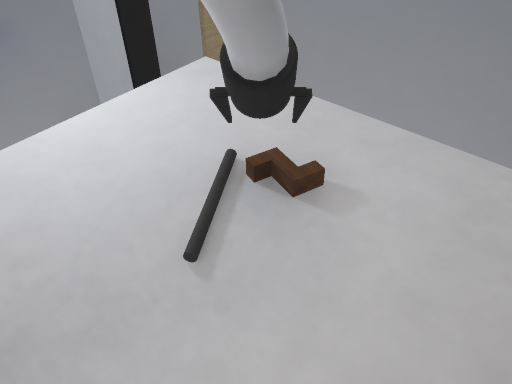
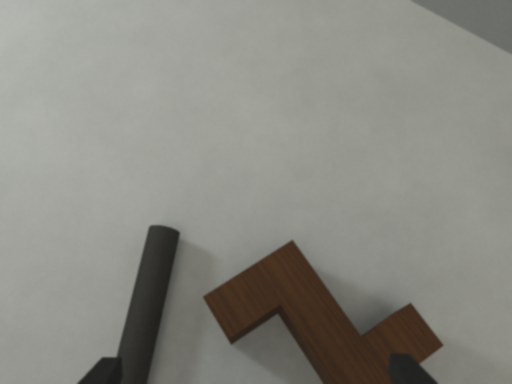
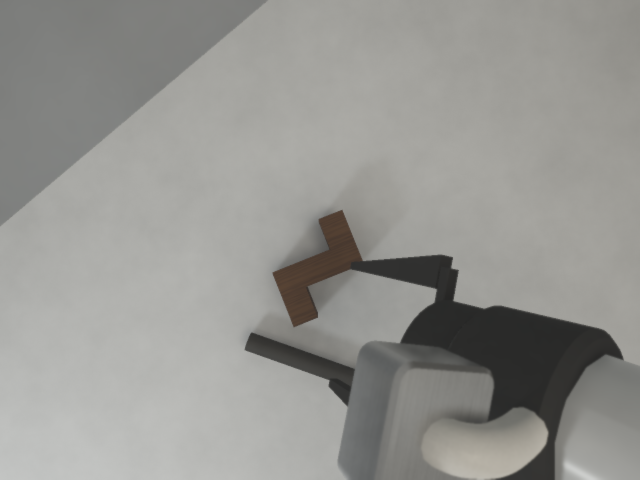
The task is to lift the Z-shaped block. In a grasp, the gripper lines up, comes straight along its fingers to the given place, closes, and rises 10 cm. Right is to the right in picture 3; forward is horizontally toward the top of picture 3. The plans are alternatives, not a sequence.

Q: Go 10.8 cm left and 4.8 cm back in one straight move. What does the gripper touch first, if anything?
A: Nothing

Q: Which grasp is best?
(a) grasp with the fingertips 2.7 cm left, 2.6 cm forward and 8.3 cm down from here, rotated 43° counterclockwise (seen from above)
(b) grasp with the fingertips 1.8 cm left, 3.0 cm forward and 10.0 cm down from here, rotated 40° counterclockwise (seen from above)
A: (b)

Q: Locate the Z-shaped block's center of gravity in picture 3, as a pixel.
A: [318, 267]

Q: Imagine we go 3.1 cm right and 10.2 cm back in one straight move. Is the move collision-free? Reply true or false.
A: true

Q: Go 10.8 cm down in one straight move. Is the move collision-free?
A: No

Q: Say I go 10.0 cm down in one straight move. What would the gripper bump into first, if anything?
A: The Z-shaped block

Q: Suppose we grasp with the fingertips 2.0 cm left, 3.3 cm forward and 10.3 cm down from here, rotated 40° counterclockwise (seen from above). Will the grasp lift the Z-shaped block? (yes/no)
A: yes

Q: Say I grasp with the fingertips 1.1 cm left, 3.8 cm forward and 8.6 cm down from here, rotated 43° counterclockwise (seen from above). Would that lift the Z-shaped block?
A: Yes

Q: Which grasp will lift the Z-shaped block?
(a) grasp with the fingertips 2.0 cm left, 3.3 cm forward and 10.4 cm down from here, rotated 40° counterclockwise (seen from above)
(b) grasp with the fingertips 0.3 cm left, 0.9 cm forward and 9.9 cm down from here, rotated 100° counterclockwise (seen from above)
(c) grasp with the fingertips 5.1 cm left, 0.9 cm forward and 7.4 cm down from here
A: (a)
